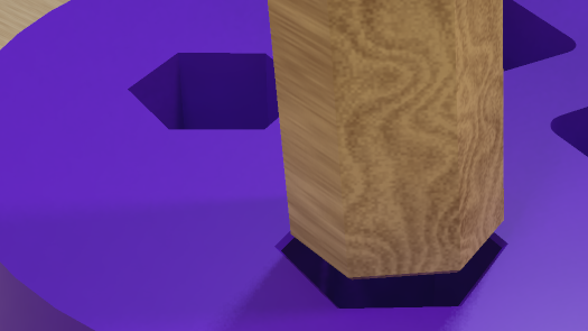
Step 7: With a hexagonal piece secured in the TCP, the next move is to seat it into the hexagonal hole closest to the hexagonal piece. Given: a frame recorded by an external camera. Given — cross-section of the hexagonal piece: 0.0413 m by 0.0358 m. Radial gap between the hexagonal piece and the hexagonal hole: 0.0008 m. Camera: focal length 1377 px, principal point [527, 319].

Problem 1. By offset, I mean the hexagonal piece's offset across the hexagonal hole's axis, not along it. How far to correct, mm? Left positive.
1.0 mm
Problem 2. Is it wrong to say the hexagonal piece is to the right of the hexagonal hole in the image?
No
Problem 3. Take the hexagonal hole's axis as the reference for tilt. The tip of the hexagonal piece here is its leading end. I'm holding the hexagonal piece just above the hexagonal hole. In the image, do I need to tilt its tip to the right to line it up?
No
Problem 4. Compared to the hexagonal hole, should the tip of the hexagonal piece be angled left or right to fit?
Left.
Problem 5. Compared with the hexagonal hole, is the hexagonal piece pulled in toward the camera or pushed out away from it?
Pushed out
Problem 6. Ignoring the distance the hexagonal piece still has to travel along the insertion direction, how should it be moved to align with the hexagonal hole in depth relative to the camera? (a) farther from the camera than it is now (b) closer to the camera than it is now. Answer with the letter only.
b
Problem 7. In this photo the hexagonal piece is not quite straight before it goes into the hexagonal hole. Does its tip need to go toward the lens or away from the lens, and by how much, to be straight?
Away from the lens, 6°
